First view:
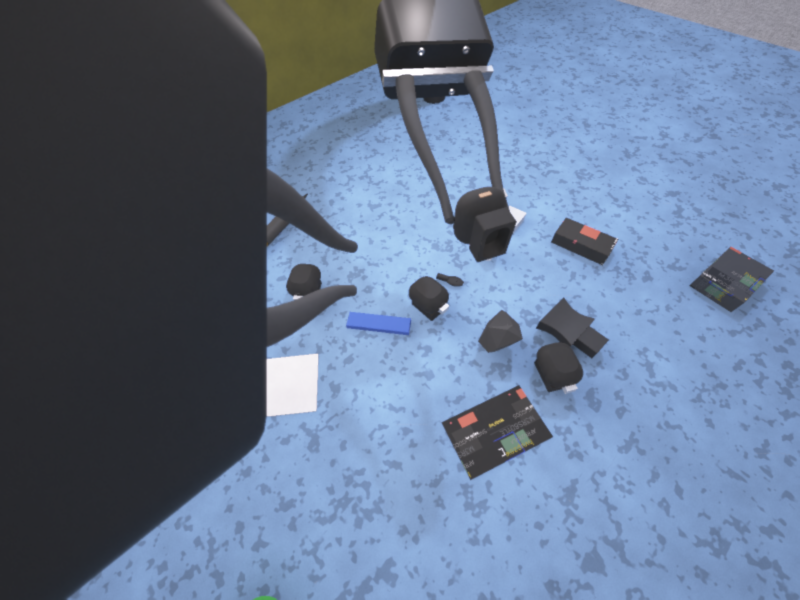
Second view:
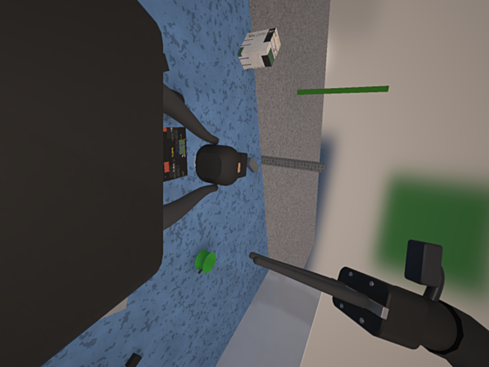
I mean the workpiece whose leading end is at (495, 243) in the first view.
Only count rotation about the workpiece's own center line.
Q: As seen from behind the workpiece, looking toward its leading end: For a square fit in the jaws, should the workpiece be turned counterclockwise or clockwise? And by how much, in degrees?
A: 6° counterclockwise
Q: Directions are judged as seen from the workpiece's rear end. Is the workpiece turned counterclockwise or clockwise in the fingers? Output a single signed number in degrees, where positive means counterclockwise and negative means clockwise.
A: -6
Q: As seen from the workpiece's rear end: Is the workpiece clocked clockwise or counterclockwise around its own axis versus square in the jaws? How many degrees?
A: 6° clockwise
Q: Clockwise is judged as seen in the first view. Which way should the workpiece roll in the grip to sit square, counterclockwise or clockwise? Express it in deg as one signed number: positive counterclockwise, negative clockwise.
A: -6
